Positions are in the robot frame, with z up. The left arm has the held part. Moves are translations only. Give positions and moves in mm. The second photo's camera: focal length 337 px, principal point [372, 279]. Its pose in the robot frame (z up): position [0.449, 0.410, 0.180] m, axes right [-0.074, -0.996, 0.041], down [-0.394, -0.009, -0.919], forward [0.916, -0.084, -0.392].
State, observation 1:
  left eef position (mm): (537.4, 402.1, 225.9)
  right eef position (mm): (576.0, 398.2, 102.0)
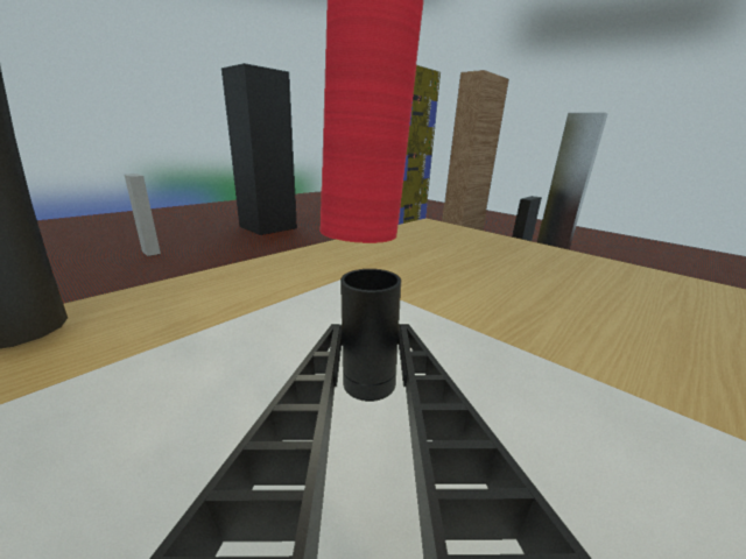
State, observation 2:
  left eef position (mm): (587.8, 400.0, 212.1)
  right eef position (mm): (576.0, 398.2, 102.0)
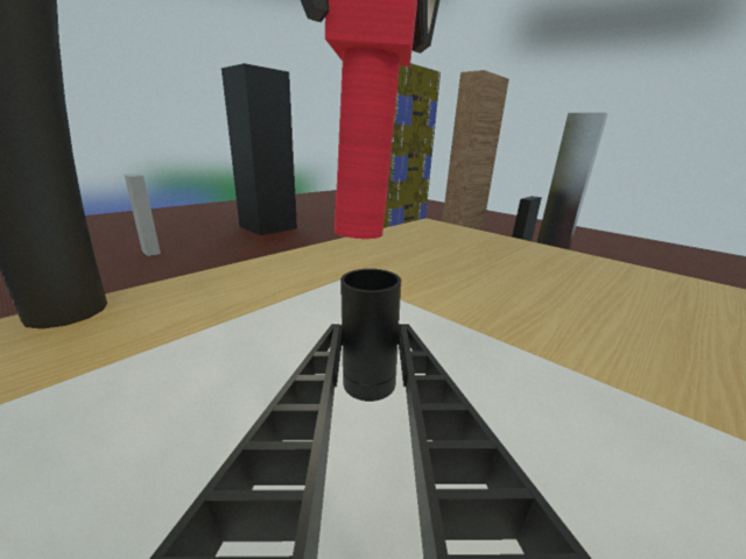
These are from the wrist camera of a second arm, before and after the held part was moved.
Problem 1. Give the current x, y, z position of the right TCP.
(576.0, 398.2, 102.0)
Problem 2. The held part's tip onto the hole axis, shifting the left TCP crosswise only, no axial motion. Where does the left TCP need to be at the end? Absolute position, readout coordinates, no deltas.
(572.0, 395.8, 212.3)
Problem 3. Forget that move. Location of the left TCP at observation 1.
(537.4, 402.1, 225.9)
